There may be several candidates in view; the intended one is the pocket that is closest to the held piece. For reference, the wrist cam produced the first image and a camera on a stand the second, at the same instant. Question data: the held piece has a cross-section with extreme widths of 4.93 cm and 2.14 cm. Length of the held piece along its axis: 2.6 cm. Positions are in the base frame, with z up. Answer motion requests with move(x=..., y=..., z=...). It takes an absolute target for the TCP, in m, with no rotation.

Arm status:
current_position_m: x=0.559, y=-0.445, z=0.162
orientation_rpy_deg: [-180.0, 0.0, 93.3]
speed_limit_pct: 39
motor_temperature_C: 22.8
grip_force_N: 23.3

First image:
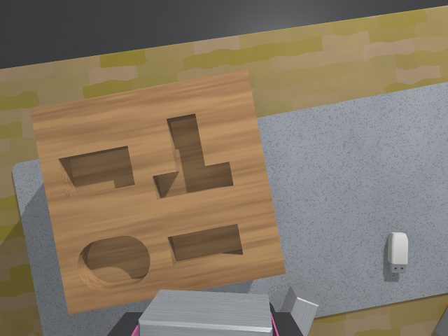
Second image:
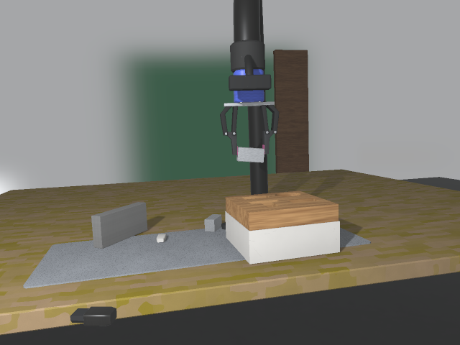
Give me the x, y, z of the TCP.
x=0.559, y=-0.445, z=0.162
